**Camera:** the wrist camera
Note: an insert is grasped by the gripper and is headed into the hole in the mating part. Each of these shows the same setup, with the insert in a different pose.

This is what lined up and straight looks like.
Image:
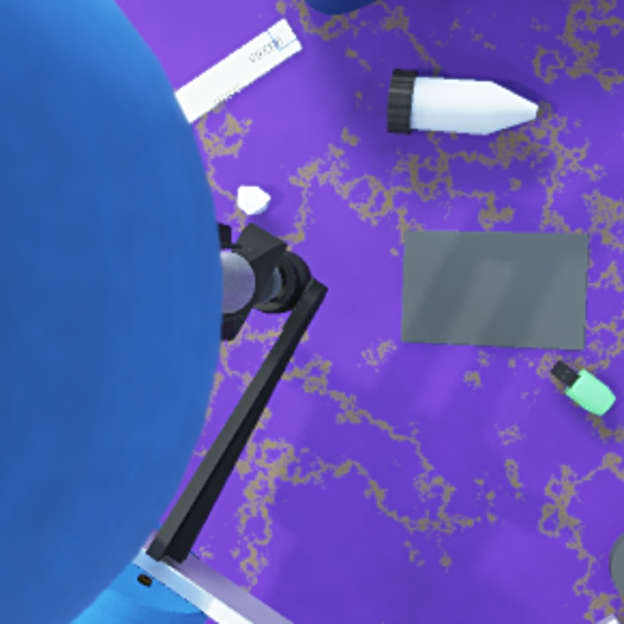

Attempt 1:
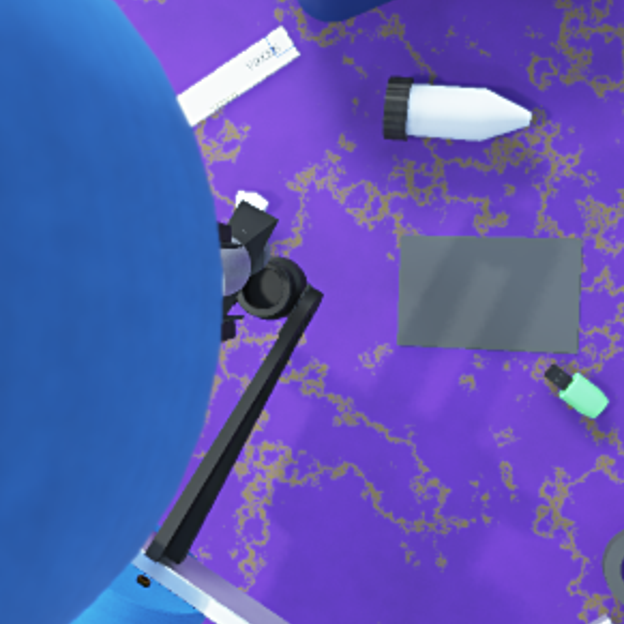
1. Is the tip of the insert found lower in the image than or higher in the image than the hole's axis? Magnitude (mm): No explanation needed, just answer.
11.9 mm higher

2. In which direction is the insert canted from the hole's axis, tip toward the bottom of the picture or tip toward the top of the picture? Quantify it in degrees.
7° up
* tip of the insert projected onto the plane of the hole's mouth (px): (258, 252)

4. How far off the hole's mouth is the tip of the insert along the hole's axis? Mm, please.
Unclear from nearly end-on: roughly 0 to 23 mm. A look from the side would help.

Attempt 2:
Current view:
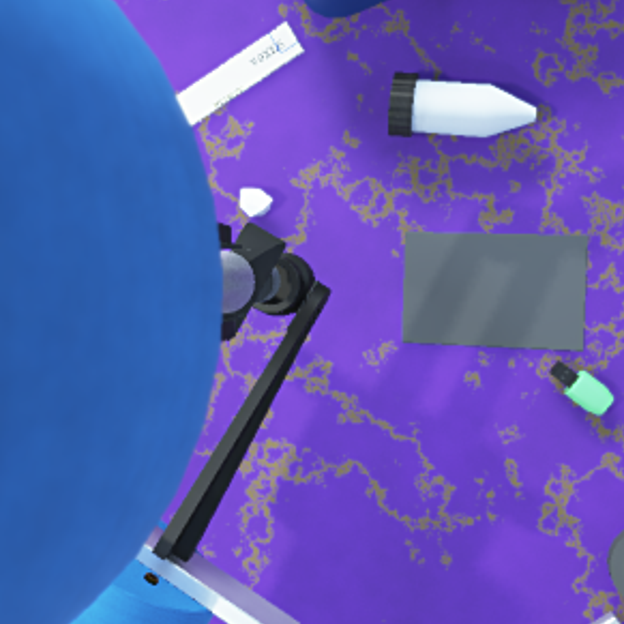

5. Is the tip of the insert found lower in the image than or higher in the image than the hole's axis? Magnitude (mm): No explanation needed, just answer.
1.2 mm higher

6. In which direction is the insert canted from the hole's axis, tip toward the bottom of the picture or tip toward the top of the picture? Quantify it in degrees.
0°
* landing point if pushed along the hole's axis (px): (267, 280)

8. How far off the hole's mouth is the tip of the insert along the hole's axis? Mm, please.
Unclear from nearly end-on: roughly 0 to 22 mm. A look from the side would help.

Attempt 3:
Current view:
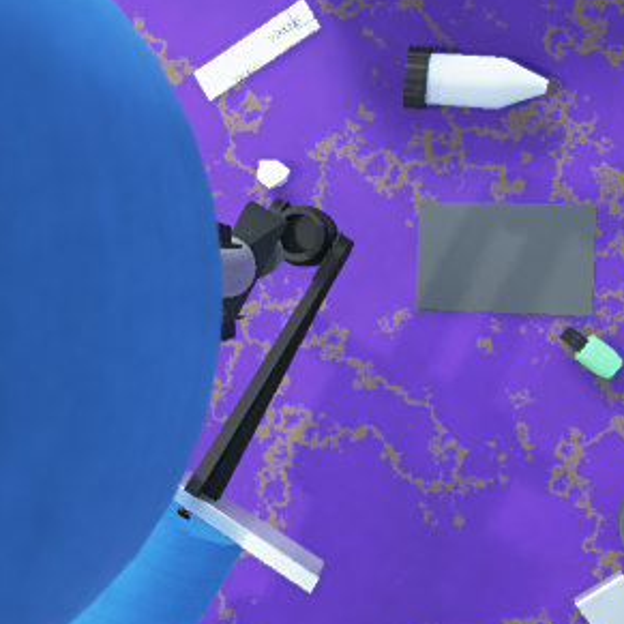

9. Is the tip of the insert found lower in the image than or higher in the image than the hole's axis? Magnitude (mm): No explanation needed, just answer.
7.2 mm lower

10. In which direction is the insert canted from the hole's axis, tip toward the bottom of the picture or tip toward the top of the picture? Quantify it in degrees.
7° up
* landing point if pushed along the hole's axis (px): (280, 255)

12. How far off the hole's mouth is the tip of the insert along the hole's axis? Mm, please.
Unclear from nearly end-on: roughly 8 to 36 mm. A look from the side would help.

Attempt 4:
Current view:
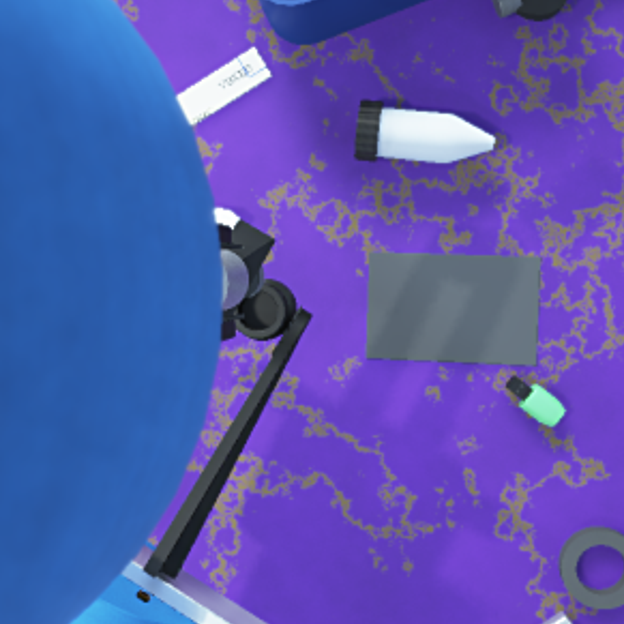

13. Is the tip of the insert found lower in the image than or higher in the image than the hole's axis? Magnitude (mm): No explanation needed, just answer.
11.8 mm higher

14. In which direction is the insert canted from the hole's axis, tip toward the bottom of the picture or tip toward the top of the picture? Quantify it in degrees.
1° up
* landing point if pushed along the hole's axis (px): (255, 276)

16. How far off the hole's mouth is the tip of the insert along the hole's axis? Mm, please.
Unclear from nearly end-on: roughly 6 to 33 mm. A look from the side would help.

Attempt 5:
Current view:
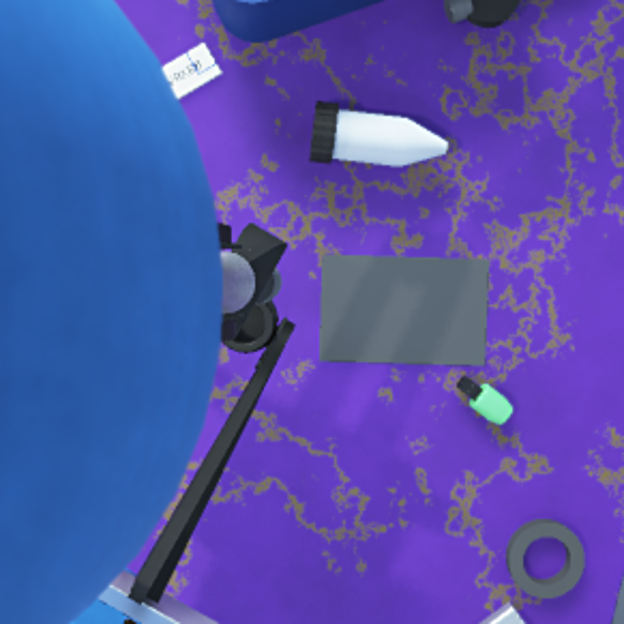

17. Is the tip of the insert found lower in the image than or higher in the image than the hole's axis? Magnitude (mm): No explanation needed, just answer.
14.1 mm higher

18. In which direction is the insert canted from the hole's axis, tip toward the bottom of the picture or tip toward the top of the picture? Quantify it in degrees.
1° down
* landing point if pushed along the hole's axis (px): (262, 281)

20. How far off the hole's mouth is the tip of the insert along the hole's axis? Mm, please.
Unclear from nearly end-on: roughly 0 to 25 mm. A look from the side would help.

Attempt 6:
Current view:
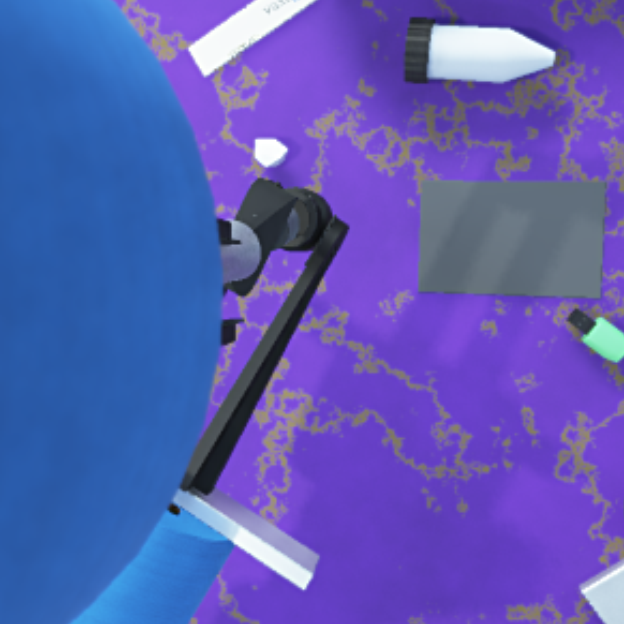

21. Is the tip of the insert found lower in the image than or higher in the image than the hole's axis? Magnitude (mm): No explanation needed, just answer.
1.8 mm lower

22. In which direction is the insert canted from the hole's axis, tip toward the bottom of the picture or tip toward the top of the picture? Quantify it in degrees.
13° up
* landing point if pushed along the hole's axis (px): (288, 223)

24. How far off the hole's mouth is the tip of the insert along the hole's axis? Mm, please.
Unclear from nearly end-on: roughly 0 to 25 mm. A look from the side would help.

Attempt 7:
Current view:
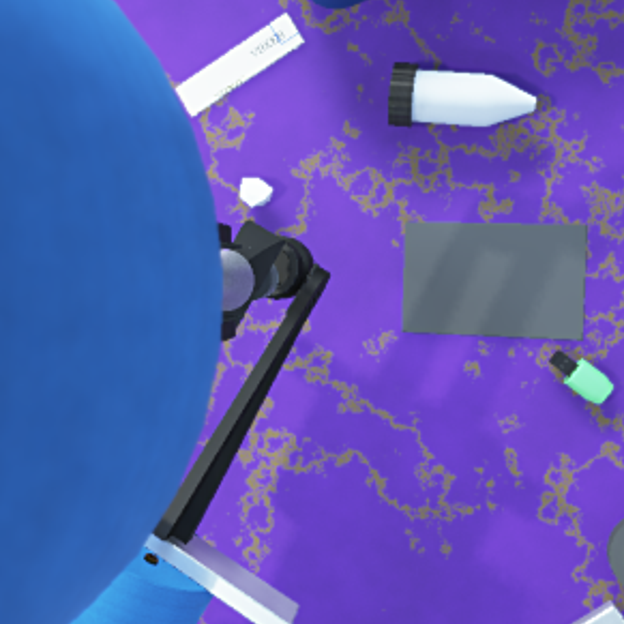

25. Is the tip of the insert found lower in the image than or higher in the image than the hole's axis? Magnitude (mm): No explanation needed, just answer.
3.6 mm lower

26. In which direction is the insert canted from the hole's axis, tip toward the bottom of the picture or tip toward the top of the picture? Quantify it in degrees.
1° up
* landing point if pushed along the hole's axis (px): (266, 277)

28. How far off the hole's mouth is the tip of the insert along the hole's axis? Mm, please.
Unclear from nearly end-on: roughly 0 to 23 mm. A look from the side would help.
